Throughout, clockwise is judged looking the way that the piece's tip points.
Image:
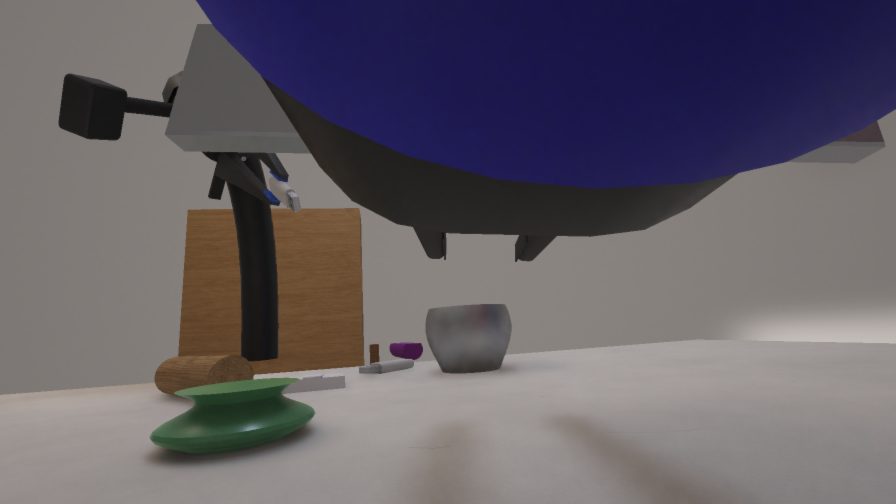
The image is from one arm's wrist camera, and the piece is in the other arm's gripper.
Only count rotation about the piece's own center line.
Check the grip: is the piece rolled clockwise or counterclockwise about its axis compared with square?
Clockwise
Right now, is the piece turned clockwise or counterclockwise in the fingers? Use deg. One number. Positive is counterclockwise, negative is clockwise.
-24
